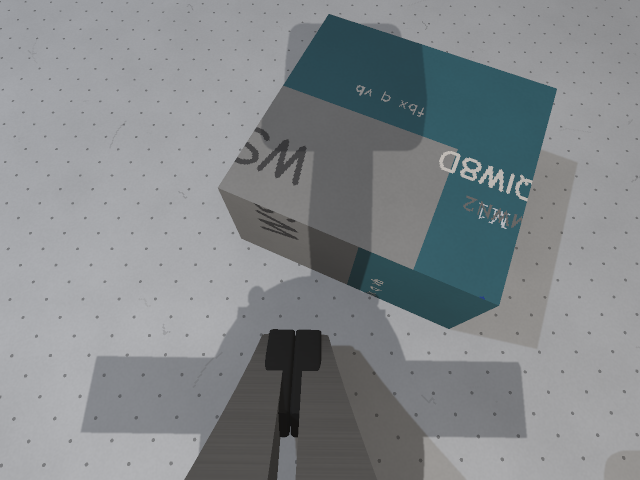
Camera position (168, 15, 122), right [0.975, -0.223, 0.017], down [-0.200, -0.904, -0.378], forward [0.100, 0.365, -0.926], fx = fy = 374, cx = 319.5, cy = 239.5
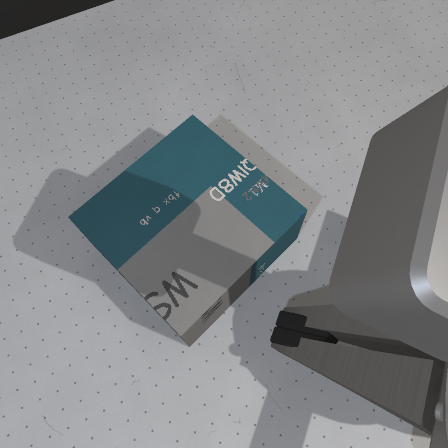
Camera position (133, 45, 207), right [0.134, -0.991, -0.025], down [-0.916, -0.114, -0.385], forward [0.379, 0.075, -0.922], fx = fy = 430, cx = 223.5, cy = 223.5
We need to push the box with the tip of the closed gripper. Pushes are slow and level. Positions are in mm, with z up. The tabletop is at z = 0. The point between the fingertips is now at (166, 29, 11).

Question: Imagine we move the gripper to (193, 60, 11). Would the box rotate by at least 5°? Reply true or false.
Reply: false

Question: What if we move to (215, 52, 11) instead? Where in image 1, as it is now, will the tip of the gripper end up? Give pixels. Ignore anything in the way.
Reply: (430, 236)
